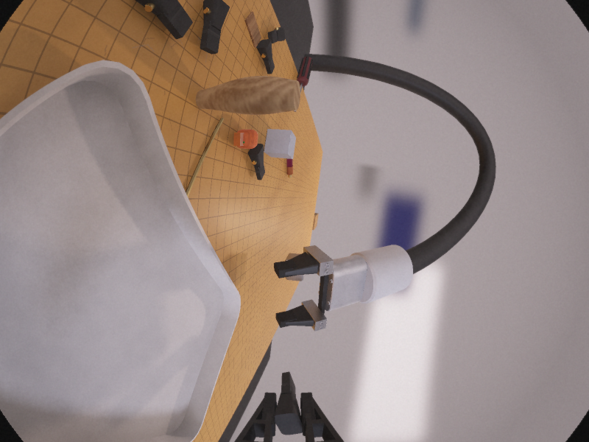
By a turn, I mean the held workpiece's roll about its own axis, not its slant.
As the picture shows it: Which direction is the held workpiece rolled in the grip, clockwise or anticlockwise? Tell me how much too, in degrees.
15° anticlockwise
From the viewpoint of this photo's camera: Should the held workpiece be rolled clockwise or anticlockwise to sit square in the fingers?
Clockwise
